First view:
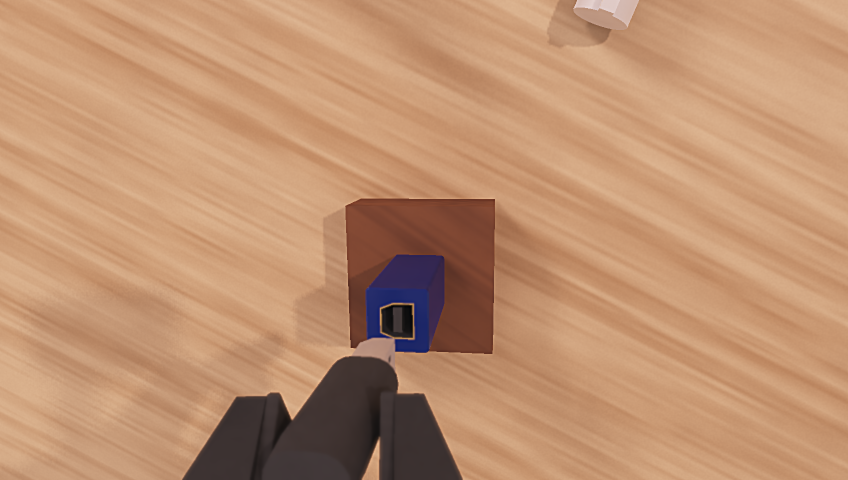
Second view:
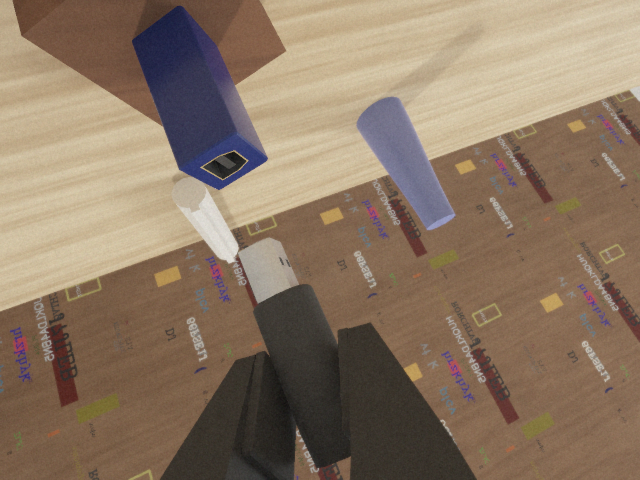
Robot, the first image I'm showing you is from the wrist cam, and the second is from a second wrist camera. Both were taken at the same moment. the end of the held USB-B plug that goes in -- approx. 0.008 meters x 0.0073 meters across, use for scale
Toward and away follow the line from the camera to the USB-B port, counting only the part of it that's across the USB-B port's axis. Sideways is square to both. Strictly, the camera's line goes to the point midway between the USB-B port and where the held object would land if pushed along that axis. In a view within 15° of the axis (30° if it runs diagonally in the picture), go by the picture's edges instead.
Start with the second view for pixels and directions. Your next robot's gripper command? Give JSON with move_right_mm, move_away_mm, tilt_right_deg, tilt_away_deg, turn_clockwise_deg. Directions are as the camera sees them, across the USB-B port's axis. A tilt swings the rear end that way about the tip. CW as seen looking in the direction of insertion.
{"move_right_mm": 0.0, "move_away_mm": 0.0, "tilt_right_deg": 0, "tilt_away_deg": 0, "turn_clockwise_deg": 0}
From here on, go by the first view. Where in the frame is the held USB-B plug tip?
[377, 355]
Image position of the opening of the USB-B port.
[397, 321]
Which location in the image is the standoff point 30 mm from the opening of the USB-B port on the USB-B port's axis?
[368, 372]
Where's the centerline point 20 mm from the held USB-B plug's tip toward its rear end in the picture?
[352, 401]
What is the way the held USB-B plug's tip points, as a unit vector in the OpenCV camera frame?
[0.14, -0.19, 0.97]
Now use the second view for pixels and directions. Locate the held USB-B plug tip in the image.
[260, 246]
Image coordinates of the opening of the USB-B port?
[226, 164]
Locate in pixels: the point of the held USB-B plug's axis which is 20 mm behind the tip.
[296, 333]
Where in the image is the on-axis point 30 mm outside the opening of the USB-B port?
[274, 280]
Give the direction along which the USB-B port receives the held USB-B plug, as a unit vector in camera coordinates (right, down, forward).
[-0.41, -0.87, 0.29]
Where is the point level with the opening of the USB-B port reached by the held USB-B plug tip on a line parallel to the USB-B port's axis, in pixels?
[226, 164]
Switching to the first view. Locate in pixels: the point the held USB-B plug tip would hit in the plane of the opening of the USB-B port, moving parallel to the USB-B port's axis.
[397, 321]
